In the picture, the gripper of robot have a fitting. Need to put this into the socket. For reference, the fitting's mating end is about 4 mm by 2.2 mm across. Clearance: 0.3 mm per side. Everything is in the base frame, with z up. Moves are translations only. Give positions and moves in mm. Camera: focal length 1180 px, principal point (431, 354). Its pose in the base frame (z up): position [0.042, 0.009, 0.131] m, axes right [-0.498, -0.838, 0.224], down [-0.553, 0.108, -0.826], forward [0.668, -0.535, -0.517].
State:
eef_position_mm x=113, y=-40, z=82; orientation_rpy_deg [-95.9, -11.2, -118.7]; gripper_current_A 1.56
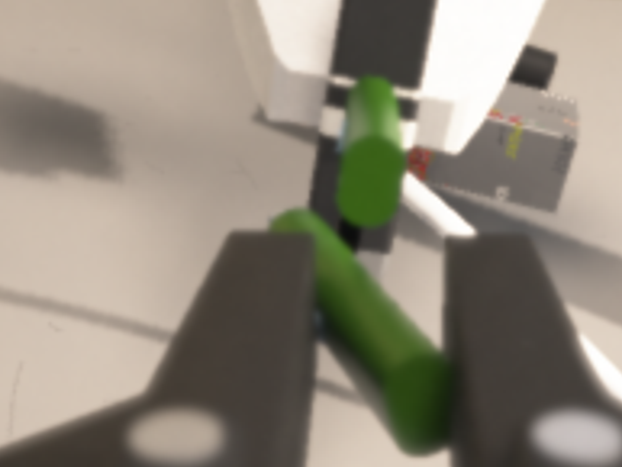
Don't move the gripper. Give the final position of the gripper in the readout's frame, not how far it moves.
x=113, y=-40, z=82
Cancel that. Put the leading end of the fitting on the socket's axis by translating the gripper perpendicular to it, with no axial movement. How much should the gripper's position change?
x=-5, y=-6, z=-6
